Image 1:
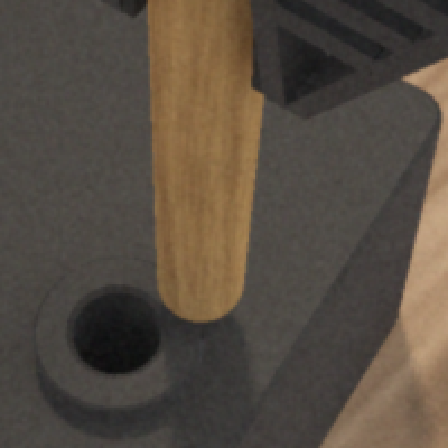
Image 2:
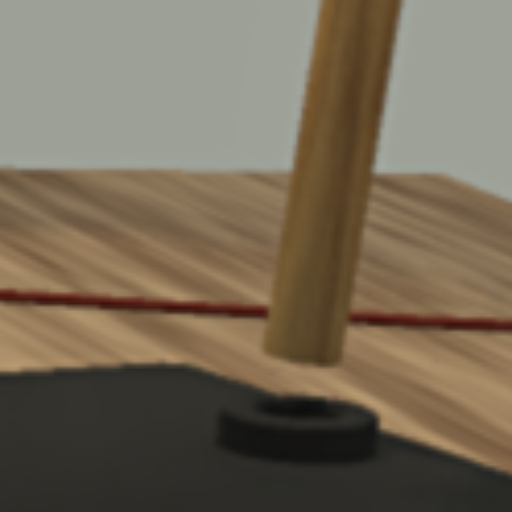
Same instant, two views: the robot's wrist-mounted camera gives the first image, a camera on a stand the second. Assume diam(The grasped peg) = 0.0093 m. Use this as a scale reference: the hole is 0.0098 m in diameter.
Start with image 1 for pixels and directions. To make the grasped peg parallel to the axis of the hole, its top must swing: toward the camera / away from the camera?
Away
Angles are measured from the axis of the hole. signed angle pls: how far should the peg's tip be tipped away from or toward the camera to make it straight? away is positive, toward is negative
-4.8°
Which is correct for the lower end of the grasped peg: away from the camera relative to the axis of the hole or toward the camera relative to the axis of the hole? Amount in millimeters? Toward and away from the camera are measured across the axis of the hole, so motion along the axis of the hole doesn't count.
2.9 mm away
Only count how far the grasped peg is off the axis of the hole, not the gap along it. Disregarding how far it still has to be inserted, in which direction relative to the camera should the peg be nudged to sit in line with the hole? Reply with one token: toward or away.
toward
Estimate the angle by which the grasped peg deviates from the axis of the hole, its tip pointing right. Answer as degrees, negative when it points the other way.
-1.4
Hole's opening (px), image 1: (116,330)
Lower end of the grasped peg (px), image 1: (200,280)
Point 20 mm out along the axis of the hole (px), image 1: (103,247)
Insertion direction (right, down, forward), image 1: [0.01, 0.45, 0.89]
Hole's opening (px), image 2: (299,409)
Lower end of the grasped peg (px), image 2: (301,357)
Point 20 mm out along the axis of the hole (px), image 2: (313,238)
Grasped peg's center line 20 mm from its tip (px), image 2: (329,189)
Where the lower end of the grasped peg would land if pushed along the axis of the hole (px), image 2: (298,392)
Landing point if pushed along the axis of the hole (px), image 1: (201,297)
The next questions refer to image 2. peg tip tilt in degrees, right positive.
-5.0
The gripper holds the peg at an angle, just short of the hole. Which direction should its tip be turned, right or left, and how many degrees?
Right, 5.0 degrees
